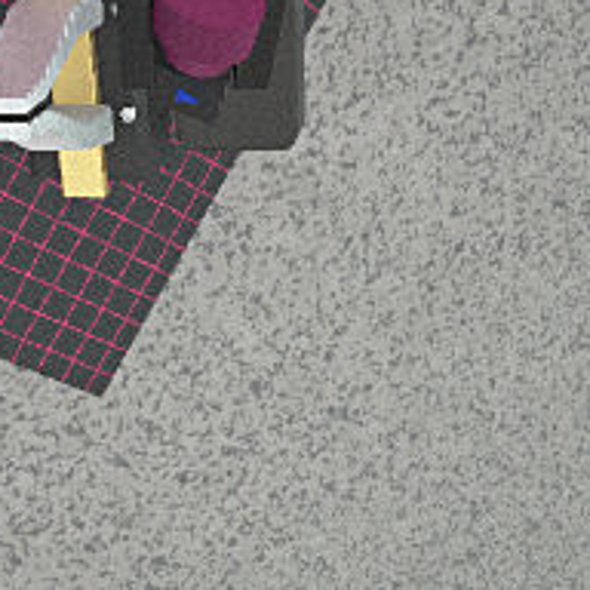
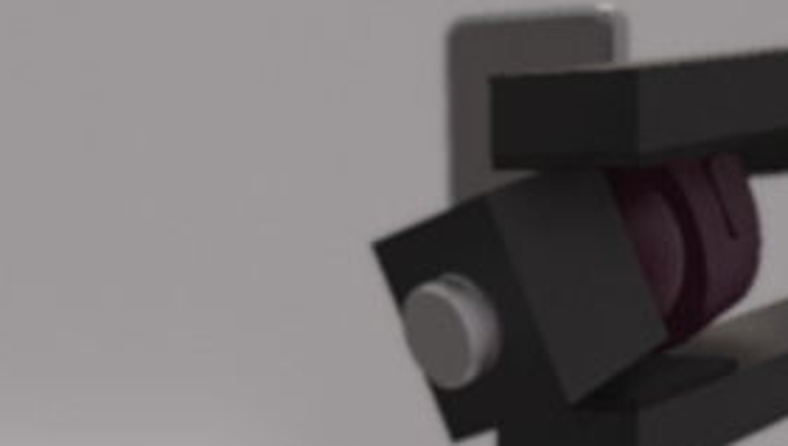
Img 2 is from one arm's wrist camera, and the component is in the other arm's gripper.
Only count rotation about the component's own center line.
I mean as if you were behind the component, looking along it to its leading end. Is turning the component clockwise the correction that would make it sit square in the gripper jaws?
no
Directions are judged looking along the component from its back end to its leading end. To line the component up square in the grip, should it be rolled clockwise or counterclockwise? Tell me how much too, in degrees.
21° counterclockwise
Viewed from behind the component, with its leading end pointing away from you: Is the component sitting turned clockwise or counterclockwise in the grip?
clockwise
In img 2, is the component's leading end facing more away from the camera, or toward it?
toward
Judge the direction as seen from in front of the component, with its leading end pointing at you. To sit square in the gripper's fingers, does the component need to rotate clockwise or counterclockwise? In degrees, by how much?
21° clockwise
